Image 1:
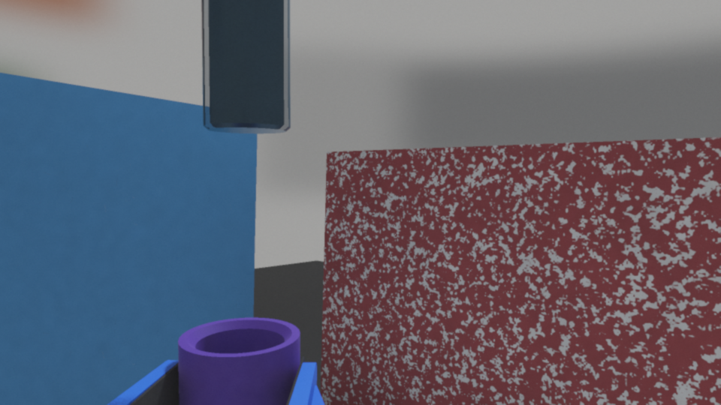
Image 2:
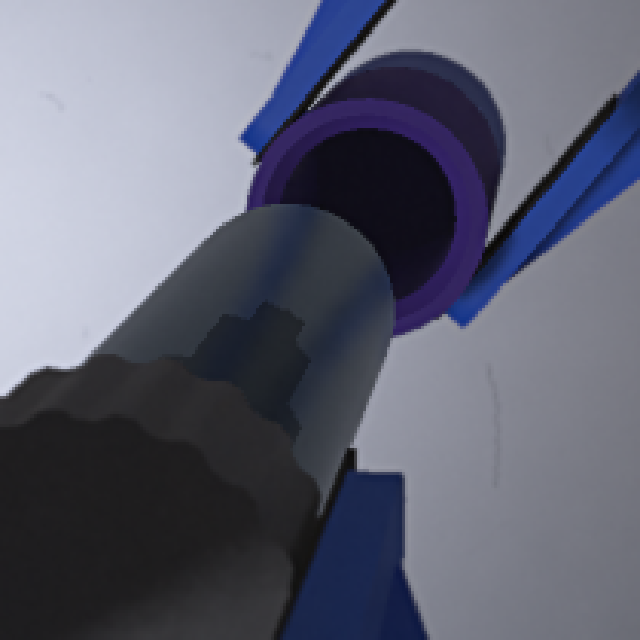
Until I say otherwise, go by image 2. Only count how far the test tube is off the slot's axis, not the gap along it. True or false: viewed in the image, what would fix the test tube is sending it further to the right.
True
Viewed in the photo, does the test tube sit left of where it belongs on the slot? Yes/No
Yes
